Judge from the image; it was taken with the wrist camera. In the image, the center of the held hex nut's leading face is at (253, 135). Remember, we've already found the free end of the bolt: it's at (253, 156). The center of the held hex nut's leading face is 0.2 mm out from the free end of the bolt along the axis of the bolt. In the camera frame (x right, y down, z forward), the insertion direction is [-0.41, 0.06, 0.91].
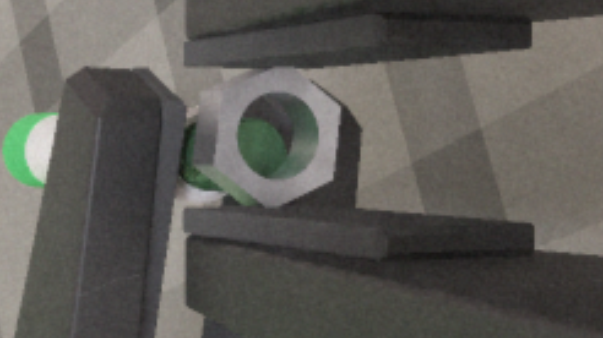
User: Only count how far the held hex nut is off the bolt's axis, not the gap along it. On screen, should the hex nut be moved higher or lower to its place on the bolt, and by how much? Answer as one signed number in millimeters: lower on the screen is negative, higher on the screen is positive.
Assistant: -1.6 mm
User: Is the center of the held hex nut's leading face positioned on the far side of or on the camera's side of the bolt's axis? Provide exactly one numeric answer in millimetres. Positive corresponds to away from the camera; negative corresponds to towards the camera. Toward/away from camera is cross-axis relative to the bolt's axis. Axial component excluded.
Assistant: -0.1
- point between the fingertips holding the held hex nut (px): (246, 136)
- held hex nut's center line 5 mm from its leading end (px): (277, 135)
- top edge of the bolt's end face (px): (253, 118)
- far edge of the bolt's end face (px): (287, 156)
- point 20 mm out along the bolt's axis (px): (365, 159)
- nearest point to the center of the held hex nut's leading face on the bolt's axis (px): (254, 156)
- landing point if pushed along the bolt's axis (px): (252, 135)
